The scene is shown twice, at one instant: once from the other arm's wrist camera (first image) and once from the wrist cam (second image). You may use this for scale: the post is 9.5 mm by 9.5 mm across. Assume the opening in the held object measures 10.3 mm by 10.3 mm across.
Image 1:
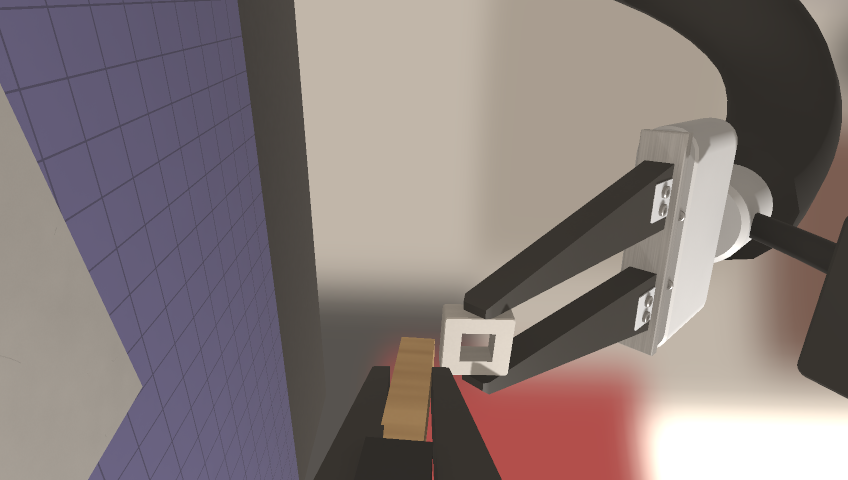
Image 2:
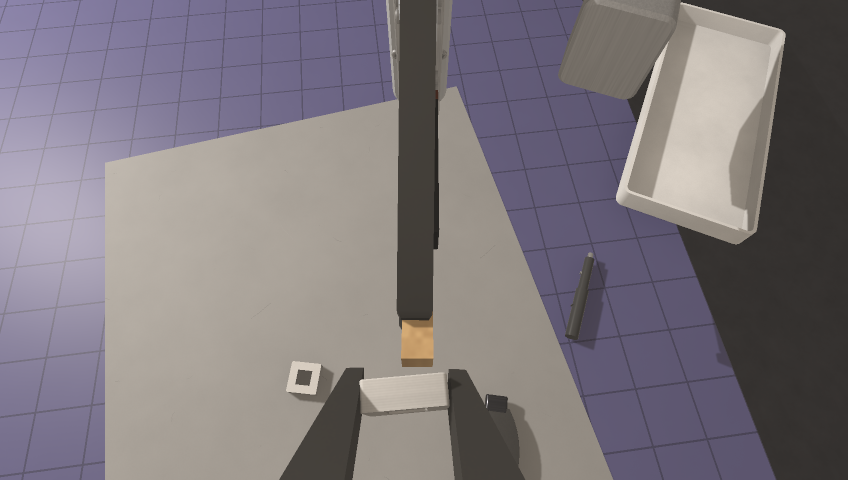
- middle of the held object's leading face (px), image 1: (477, 347)
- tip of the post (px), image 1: (417, 352)
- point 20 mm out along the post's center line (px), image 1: (423, 318)
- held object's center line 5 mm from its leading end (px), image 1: (475, 338)
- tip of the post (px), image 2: (417, 362)
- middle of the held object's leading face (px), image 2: (405, 380)
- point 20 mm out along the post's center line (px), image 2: (416, 433)
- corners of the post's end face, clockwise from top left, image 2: (401, 358), (433, 358), (432, 367), (402, 366)
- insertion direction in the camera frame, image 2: [0.01, -0.87, 0.49]
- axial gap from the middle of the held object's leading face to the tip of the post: 9 mm
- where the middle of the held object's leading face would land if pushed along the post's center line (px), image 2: (406, 345)
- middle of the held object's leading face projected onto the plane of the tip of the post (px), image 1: (478, 365)
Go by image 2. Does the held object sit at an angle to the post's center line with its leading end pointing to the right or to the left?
left
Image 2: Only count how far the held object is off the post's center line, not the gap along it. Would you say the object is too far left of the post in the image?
Yes
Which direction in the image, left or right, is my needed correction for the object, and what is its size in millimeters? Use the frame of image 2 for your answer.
Right, 3 mm
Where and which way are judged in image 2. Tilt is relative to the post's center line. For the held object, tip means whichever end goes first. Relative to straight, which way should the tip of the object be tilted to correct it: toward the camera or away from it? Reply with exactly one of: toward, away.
away
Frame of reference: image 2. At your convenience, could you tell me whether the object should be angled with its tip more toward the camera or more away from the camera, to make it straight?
Away
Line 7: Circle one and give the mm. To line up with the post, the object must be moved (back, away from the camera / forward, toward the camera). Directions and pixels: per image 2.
Back, away from the camera, 17 mm
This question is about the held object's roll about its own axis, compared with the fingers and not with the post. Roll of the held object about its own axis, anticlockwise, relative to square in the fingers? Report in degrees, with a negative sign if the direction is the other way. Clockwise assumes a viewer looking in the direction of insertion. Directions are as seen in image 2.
3
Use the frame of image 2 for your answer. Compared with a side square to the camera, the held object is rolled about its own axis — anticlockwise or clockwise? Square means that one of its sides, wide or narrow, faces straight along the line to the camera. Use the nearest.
anticlockwise
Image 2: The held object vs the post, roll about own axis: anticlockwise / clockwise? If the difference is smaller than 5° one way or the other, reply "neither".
neither
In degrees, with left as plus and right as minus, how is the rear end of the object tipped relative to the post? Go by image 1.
+7°
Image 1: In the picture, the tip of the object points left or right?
right
